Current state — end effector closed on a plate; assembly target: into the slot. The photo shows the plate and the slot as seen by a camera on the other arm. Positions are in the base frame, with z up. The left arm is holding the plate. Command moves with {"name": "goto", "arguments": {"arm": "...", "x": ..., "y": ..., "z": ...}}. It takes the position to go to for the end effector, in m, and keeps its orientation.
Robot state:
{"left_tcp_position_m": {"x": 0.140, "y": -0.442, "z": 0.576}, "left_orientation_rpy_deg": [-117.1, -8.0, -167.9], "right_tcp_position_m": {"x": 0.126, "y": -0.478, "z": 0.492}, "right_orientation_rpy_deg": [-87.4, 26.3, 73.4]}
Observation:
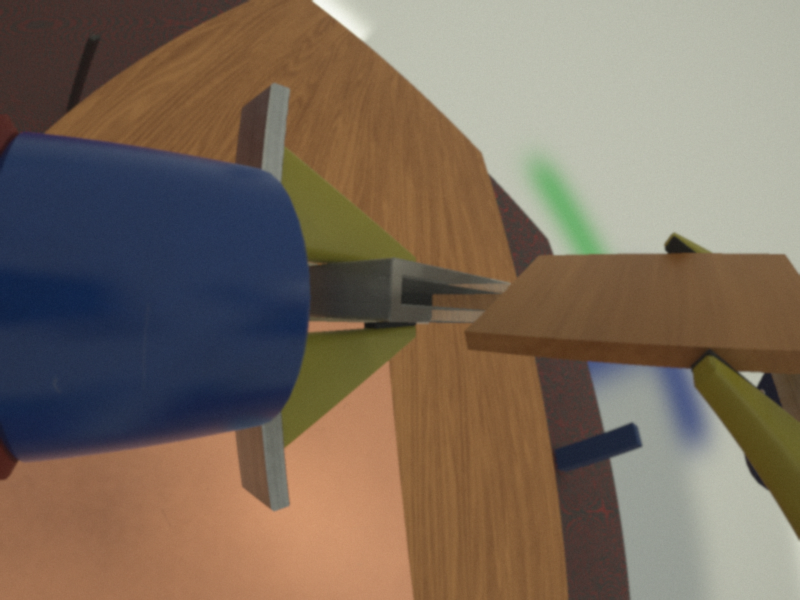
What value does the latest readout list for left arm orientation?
[-117.1, -8.0, -167.9]

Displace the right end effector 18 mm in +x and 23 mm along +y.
{"name": "goto", "arguments": {"arm": "right", "x": 0.144, "y": -0.455, "z": 0.492}}
